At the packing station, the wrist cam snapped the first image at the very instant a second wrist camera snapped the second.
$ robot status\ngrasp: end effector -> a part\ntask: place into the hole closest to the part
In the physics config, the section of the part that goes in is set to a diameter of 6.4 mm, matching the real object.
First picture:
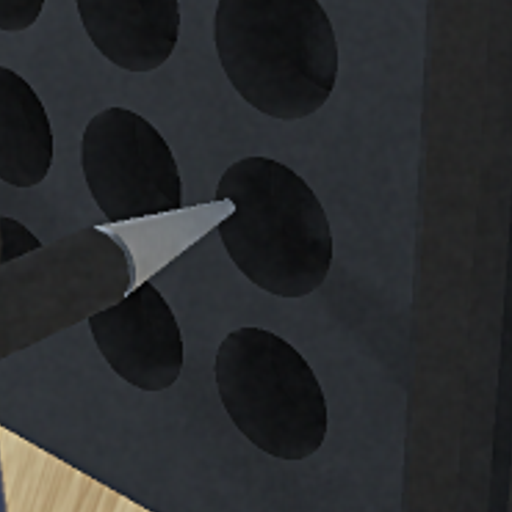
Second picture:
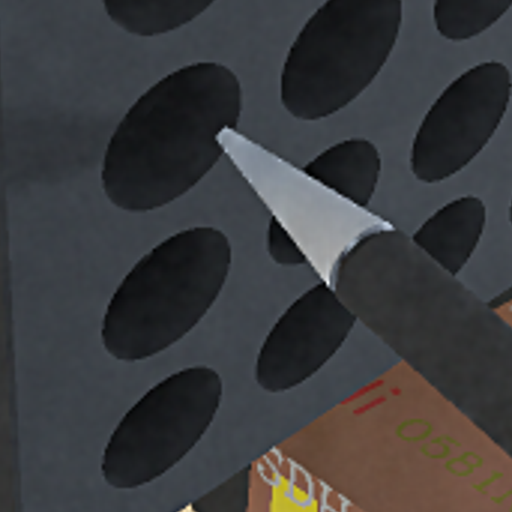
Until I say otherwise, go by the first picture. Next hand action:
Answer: Swing the part's tail end 3 degrees farther from the camera, pivoting on its leading end. Shift the part 3.3 mm down in the image and 2.5 mm closer to the camera. Then push it straight in.
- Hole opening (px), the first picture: (271, 227)
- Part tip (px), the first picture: (228, 206)
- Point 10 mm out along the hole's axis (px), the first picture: (192, 266)
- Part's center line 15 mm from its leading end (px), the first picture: (112, 260)
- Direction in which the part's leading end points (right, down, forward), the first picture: [0.78, -0.30, 0.55]
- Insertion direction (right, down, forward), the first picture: [0.80, -0.32, 0.51]
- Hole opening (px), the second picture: (173, 138)
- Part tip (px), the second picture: (223, 134)
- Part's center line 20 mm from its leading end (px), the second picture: (402, 294)
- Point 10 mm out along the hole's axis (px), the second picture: (266, 213)
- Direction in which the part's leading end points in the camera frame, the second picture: [-0.73, -0.61, 0.31]
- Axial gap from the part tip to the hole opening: 1.0 mm
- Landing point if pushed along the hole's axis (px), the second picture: (214, 127)
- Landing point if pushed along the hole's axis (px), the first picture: (236, 202)
